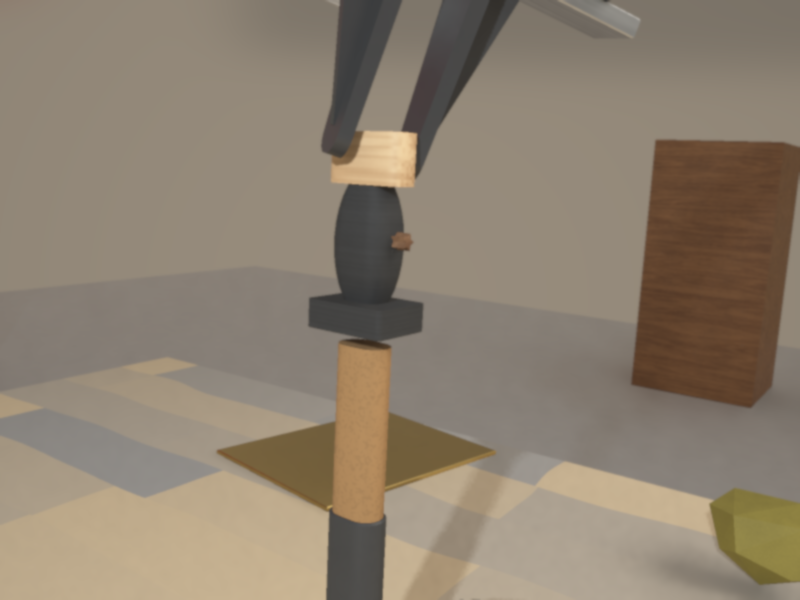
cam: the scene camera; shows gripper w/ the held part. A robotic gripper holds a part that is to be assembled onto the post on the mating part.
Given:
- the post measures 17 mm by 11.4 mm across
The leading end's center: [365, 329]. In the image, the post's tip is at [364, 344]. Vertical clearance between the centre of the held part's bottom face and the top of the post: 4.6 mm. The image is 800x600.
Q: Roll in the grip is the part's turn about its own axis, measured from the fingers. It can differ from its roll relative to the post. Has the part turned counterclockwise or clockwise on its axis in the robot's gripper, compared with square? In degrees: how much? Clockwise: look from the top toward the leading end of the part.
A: Counterclockwise, 29 deg
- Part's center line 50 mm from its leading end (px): [372, 157]
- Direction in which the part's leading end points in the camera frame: [-0.05, 0.99, 0.16]
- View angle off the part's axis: 78 deg
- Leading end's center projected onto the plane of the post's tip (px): [364, 344]
